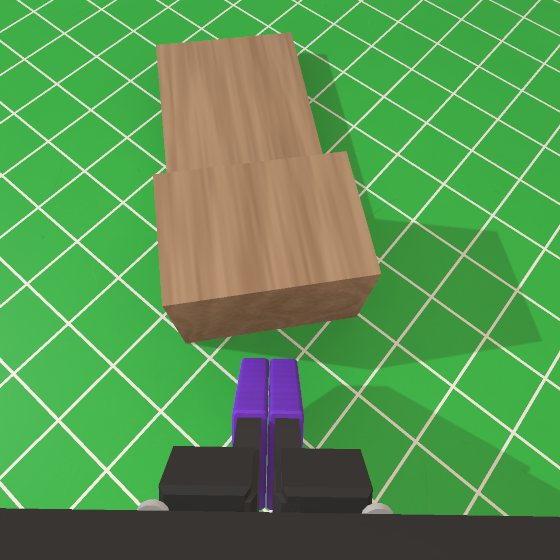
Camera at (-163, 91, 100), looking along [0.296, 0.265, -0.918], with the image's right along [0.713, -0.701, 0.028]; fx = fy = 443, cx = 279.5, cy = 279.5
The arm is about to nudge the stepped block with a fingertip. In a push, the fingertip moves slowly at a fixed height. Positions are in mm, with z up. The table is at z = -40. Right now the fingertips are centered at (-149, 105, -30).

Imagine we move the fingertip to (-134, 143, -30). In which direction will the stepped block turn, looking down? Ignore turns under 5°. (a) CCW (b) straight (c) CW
c

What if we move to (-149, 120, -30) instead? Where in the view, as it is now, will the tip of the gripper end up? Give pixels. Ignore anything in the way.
(232, 360)

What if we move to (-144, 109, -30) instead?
(269, 374)
